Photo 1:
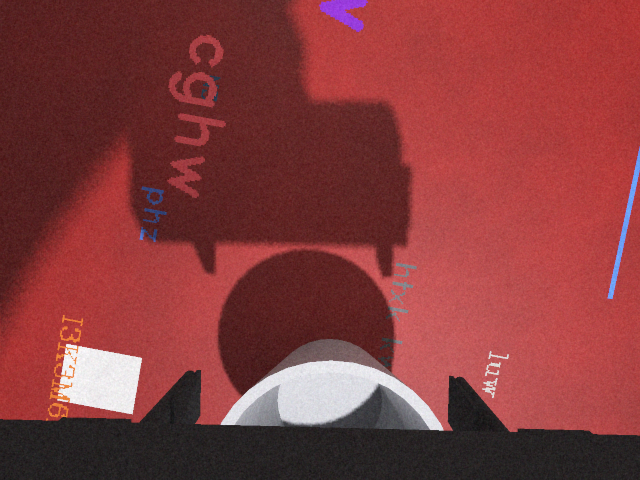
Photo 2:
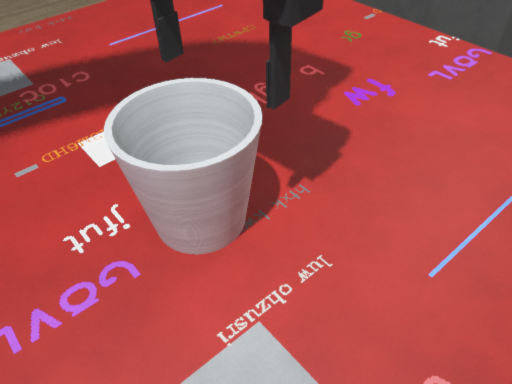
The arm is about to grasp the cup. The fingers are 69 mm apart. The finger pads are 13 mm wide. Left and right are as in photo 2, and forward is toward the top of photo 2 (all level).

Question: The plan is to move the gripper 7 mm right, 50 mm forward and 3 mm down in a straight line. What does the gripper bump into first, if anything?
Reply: Nothing
